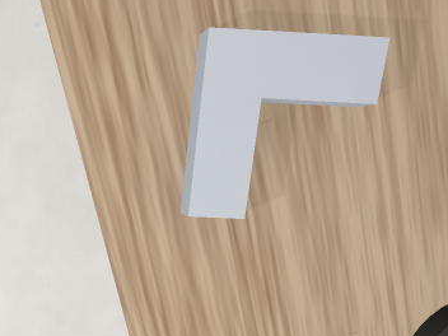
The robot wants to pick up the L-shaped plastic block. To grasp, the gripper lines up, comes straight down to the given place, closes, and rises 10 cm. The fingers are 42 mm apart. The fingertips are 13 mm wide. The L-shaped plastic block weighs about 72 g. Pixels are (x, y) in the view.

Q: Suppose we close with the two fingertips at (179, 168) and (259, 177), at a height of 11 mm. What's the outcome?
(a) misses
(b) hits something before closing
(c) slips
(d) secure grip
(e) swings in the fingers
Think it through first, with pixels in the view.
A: Way in: clear.
The fingers overlap it by 8 mm from their tips.
Width at the pads: 29 mm
Once gripped, the pads press on it head-on.
Weight: about 72 g
Center of mass: (258, 106), 37 mm horizontally from the middle of where it's gripped
The pads can hold that.
Answer: d
